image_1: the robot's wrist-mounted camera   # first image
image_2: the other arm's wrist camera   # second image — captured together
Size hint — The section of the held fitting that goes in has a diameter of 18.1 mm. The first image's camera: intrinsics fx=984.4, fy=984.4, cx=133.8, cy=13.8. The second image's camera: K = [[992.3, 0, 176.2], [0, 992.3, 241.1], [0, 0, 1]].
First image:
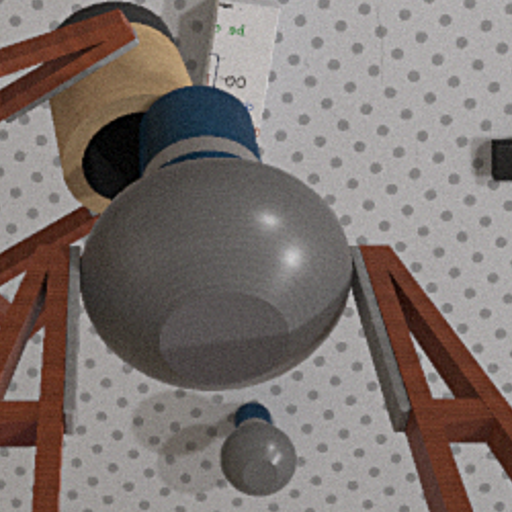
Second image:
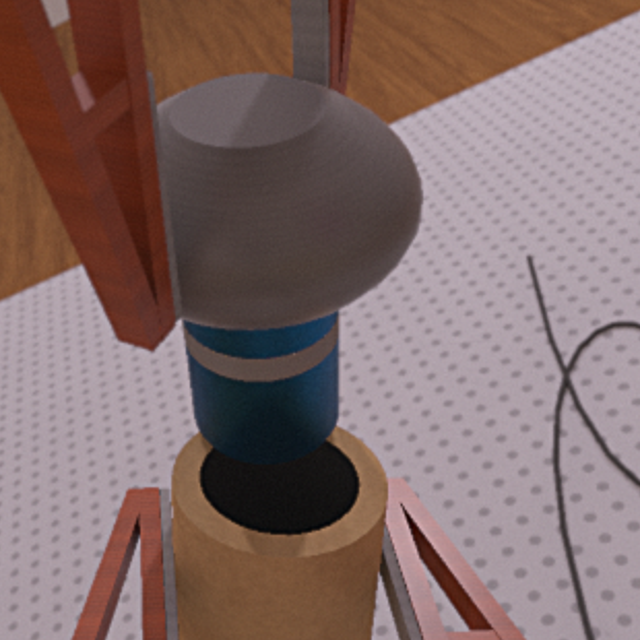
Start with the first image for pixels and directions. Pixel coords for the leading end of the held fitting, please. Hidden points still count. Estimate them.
[195, 130]
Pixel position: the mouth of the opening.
[139, 158]
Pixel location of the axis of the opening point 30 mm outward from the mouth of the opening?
[180, 297]
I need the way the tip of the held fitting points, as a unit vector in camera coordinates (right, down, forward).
[-0.03, -0.49, 0.87]
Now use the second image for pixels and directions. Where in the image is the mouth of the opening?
[278, 477]
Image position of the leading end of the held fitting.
[266, 412]
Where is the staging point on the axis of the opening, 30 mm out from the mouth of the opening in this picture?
[289, 248]
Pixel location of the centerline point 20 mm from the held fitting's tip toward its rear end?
[258, 285]
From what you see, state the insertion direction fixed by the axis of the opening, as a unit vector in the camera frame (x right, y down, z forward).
[0.01, 0.89, 0.46]
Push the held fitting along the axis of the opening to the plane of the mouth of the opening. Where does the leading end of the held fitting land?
[266, 421]
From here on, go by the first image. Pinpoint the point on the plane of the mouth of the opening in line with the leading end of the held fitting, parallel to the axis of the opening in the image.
[193, 124]
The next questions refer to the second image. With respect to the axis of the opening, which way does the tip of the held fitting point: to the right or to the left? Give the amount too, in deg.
4° right
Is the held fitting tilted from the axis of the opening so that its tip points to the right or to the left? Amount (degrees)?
4° right
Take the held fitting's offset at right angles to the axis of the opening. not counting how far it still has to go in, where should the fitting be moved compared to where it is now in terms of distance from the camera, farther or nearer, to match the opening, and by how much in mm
nearer, 10.2 mm
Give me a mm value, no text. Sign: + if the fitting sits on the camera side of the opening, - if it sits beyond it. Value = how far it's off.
-10.2
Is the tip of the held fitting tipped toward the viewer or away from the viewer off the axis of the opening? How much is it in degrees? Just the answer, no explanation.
8° away
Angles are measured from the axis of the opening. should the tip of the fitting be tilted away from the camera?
no
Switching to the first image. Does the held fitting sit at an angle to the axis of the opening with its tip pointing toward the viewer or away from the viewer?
Away
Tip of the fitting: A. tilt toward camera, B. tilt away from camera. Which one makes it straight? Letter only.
A
